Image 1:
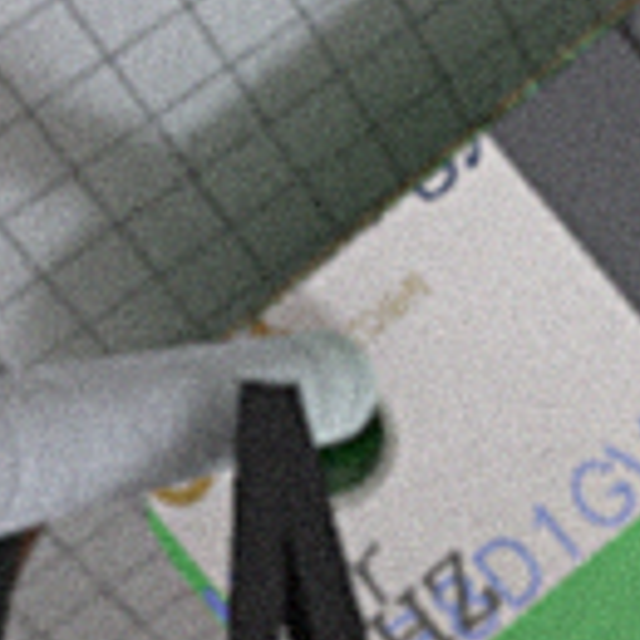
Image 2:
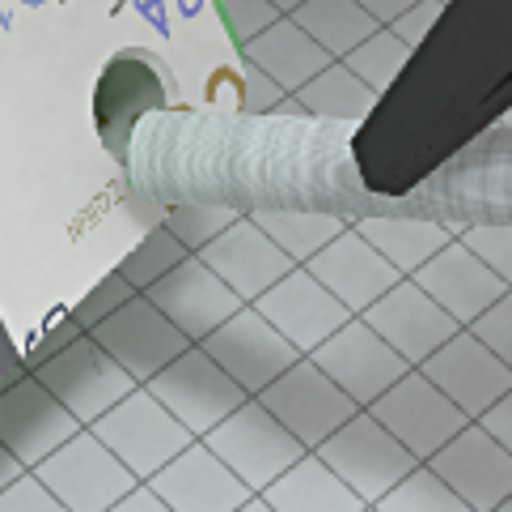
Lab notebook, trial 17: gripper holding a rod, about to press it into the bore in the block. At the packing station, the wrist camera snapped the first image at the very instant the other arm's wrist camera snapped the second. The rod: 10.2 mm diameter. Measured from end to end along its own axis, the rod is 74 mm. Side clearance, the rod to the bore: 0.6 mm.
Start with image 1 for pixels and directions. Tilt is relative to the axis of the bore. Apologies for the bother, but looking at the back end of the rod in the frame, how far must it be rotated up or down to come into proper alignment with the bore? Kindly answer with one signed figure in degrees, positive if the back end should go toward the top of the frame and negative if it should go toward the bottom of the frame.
-3°
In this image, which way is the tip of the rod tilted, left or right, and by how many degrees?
Right, 19 degrees
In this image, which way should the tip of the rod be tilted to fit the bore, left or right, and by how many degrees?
Left, 19 degrees
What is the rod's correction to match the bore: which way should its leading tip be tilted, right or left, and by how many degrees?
Left, 19 degrees
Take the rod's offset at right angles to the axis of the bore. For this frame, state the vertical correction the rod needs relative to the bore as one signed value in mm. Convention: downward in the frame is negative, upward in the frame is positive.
-5.3 mm
